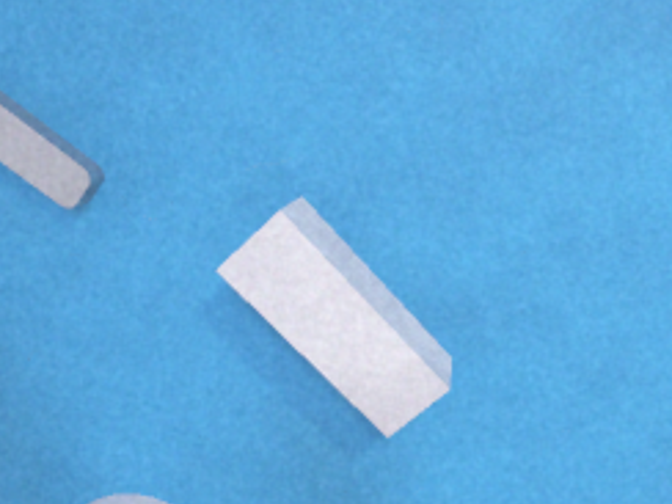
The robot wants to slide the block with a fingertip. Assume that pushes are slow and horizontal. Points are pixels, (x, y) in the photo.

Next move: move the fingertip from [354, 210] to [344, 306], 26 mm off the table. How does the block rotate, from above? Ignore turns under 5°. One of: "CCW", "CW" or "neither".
CCW
